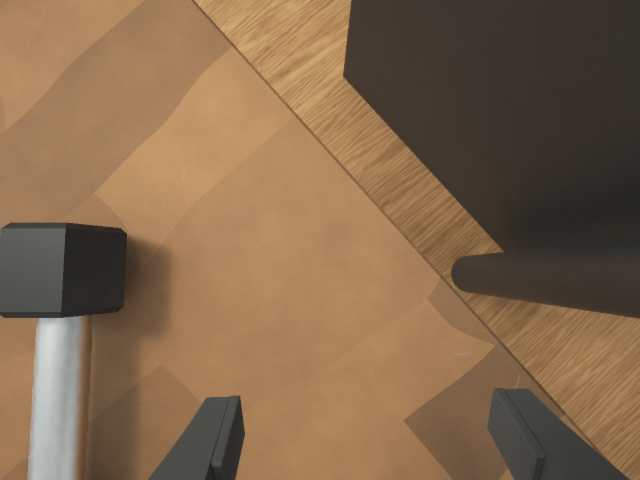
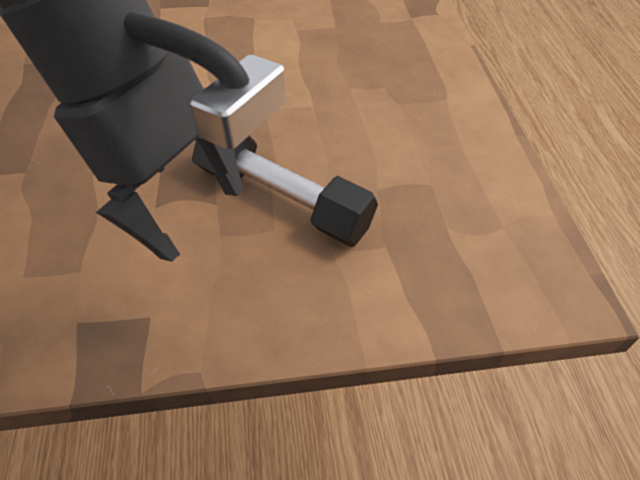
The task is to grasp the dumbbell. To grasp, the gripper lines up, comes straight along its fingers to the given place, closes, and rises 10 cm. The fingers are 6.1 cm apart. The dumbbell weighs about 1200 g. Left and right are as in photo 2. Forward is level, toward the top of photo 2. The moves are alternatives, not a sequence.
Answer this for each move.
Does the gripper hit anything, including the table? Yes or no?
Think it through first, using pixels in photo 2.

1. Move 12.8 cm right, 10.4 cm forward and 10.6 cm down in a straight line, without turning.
Path of the gripper's tip: (204, 223) to (367, 214)
Height above the table: 12.4 cm to 1.7 cm
After 13.1 cm, a finger hits the dumbbell at (337, 193).
Answer: Yes

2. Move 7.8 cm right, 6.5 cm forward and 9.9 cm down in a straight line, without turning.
Path of the gripper's tip: (204, 223) to (314, 240)
Height above the table: 12.4 cm to 2.5 cm
After 12.0 cm, a finger hits the dumbbell at (317, 209).
Answer: Yes
